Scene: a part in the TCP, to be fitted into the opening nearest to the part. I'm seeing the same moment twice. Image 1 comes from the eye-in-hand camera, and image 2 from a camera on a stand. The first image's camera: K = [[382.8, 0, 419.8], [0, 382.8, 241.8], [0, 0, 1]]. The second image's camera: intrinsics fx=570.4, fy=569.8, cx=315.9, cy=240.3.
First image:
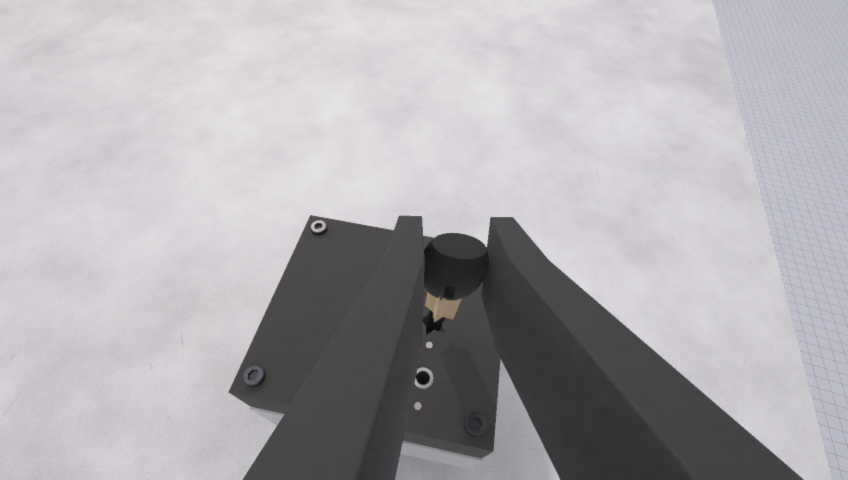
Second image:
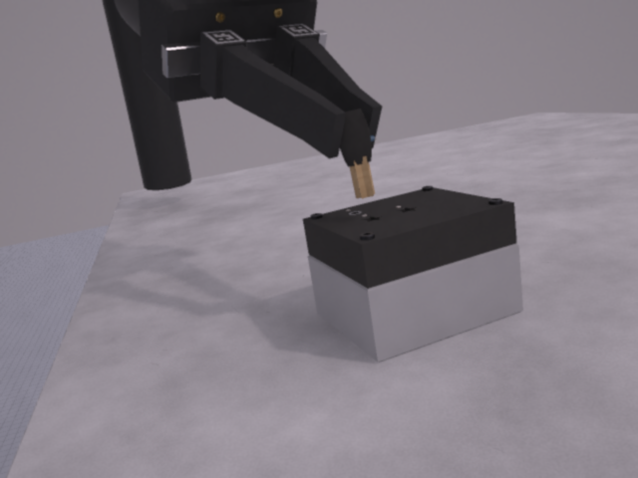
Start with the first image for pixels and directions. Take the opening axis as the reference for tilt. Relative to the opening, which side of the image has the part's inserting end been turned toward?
Left

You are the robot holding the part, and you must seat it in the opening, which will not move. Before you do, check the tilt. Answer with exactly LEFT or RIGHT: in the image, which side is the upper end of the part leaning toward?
RIGHT

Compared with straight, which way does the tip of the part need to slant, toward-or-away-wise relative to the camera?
Toward the camera

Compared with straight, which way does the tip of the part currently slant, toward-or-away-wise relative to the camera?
Away from the camera

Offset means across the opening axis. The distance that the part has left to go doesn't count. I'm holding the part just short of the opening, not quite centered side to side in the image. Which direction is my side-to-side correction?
Leftward.

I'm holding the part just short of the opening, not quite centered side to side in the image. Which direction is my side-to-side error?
Rightward.

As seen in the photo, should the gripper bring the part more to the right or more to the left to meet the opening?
It should bring it more to the left.
